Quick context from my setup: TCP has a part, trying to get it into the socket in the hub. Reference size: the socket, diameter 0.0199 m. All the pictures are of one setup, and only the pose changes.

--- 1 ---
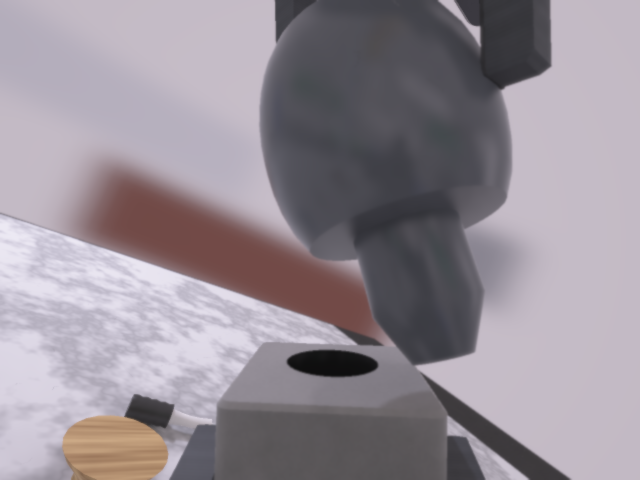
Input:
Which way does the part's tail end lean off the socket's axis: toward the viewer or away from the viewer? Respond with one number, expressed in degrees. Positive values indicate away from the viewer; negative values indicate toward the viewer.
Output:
+13

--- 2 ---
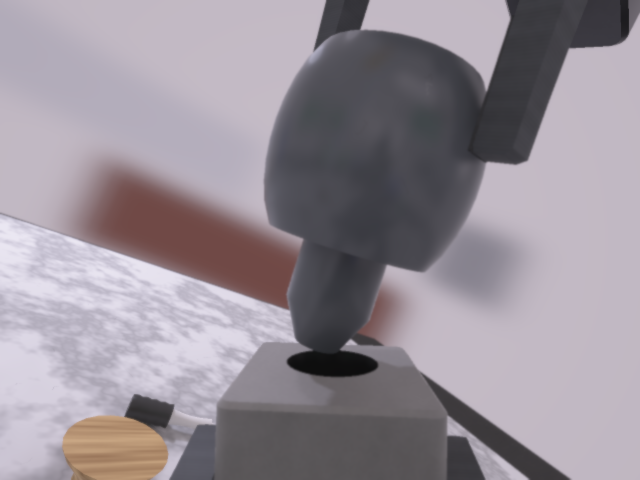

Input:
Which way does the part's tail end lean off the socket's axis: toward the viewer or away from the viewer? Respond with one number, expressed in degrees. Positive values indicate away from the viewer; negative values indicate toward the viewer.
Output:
-5

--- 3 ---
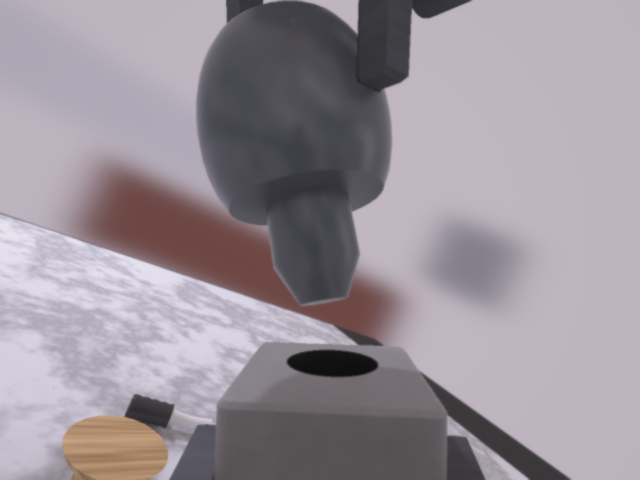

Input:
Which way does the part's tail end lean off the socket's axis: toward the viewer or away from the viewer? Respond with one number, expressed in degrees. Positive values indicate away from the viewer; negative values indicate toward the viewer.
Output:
+12

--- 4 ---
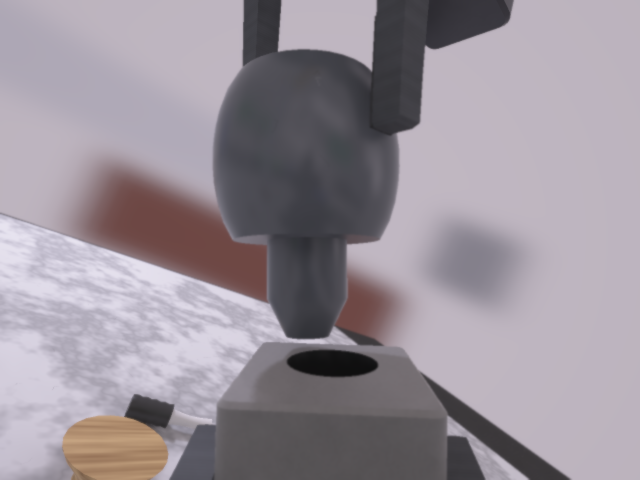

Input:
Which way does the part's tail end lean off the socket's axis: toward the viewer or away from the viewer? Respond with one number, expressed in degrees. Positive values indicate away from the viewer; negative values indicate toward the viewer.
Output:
+4

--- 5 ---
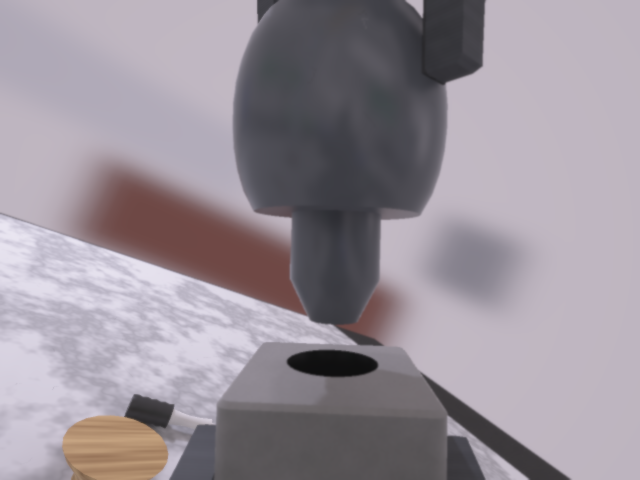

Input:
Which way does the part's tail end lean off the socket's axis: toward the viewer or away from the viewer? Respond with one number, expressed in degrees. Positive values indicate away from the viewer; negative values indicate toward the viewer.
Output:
0

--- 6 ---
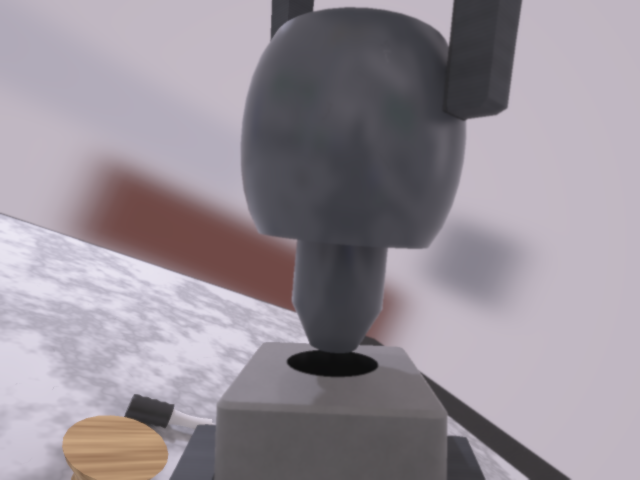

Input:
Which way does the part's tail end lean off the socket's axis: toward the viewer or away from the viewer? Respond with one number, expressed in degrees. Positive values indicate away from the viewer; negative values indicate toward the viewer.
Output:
-4

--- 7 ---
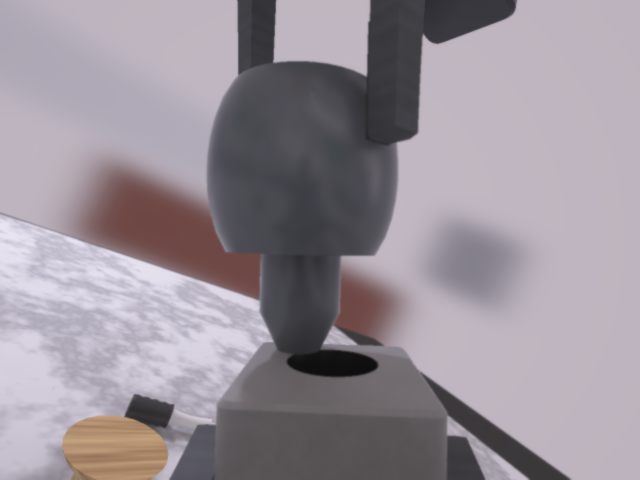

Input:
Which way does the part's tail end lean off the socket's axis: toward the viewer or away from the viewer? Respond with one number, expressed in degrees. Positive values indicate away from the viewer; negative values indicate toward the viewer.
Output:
0

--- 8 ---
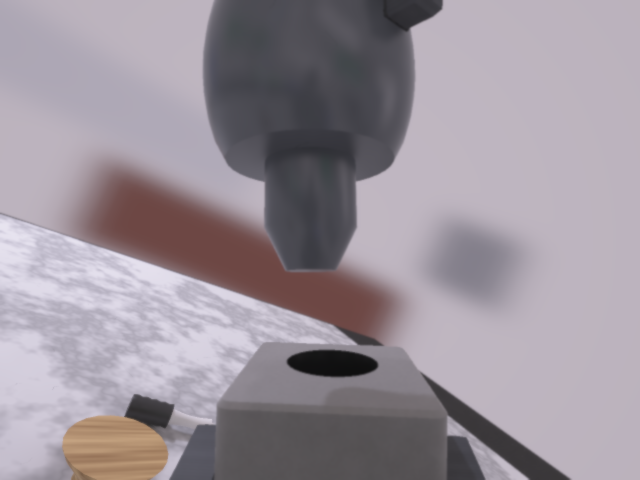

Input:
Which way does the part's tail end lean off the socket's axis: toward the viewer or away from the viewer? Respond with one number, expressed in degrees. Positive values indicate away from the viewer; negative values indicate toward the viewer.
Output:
+7
